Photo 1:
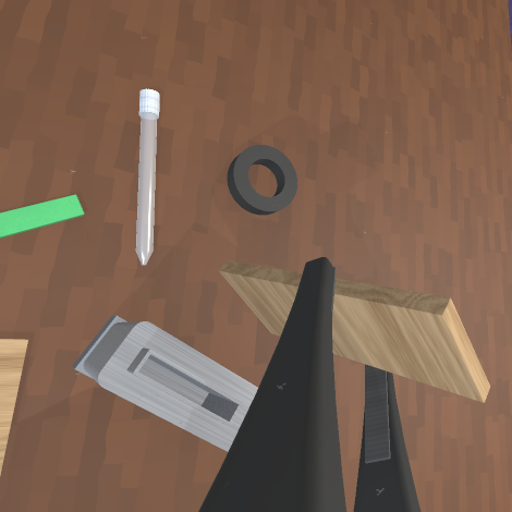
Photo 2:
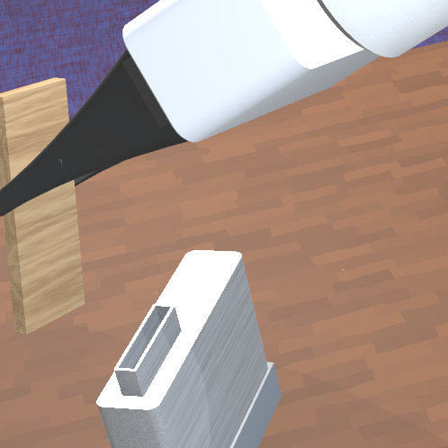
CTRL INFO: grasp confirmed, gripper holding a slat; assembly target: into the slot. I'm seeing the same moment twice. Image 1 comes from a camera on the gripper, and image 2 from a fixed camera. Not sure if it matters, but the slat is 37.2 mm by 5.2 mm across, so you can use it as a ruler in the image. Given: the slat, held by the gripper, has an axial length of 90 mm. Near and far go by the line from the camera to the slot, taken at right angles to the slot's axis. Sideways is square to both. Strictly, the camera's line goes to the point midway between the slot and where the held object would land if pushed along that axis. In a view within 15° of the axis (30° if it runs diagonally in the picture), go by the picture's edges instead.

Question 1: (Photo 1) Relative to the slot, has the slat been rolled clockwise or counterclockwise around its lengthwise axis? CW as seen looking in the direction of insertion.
clockwise
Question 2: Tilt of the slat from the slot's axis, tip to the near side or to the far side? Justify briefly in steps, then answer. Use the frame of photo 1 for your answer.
If it were straight, the slat would be seen about 23° from end-on
It's seen about 38° from end-on
Its rear end leans 38 - 23 = 15° to the far side, so its tip points to the near side
=> near side
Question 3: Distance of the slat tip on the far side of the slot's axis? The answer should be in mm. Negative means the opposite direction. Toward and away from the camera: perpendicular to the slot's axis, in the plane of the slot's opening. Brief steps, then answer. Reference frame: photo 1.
Photo 1: tip at (250, 298), slot at (191, 389)
Photo 2: tip at (51, 318), slot at (145, 336)
Let g be the gap along the axis, d the offset away from photo 1's camera, and s the offset downward in photo 1
s ≈ -34.0 mm
In photo 1 it looks 4.2 mm out along the axis: 0.3 g + 0.9 d + 0.31 s = 4.2
In photo 2 it looks 16.6 mm out along the axis: 0.82 g + 0.57 d - 0.07 s = 16.6
Solving: g = 7.8 mm, d = 13.8 mm
=> 13.8
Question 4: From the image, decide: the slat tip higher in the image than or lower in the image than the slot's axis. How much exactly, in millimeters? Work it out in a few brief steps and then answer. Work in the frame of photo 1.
Tip at (250, 298), slot at (191, 389)
Gap along the axis ≈ 8.0 mm
Pushed straight in, it lands at (242, 299)
Its miss has a component of 93.8 px toward the top of the picture
Scale that way ≈ 2.76 px/mm
Offset = 93.8 / 2.76 = 34.0 mm
=> 34.0 mm higher
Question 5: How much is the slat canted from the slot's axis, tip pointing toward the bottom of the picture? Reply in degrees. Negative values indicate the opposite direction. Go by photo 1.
-9
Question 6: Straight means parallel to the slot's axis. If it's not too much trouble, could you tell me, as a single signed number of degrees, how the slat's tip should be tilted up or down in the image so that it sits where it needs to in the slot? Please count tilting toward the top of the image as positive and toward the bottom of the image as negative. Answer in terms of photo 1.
-9°
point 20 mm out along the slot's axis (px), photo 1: (209, 396)
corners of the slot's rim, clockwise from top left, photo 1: (150, 354), (239, 404), (229, 421), (138, 371)
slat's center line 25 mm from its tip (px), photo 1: (293, 309)
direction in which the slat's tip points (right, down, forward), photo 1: [-0.76, -0.03, 0.65]
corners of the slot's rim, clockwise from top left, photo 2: (155, 305), (171, 306), (134, 368), (117, 367)
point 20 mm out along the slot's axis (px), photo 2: (133, 294)
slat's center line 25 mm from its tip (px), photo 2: (45, 256)
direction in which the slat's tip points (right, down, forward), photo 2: [0.00, 0.95, 0.32]
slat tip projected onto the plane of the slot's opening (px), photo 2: (56, 334)
